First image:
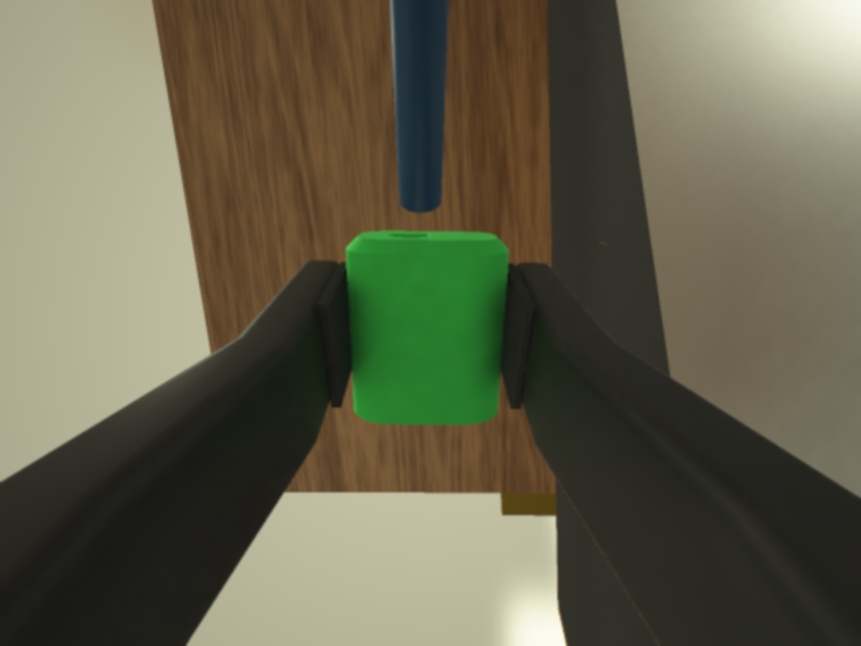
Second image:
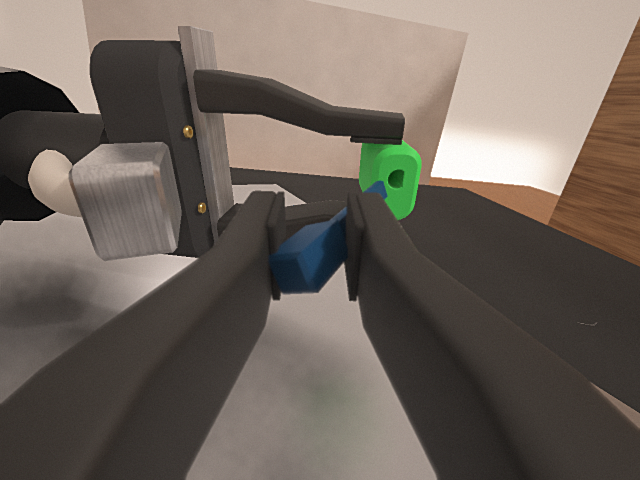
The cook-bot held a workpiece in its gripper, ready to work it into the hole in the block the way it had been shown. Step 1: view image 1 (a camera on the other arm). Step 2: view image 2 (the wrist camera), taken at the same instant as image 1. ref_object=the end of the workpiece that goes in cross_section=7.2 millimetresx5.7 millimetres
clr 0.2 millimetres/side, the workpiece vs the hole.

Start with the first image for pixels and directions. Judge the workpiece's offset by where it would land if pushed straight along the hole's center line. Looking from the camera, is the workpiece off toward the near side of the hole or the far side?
Near side
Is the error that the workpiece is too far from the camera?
No
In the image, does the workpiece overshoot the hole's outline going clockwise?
No.
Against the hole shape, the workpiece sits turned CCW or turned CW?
CCW
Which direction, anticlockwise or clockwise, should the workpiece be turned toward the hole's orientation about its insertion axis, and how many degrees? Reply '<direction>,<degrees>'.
clockwise,23.7
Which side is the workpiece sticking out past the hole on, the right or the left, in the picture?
right
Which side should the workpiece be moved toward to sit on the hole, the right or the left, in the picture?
left
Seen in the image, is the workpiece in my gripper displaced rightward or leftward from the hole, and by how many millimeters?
Rightward, 1.9 mm
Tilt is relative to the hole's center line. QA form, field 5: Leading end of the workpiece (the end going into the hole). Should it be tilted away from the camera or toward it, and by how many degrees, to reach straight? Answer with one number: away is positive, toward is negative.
-28.6°
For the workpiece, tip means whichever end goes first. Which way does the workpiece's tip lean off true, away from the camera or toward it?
Away
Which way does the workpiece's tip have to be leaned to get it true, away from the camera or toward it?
Toward
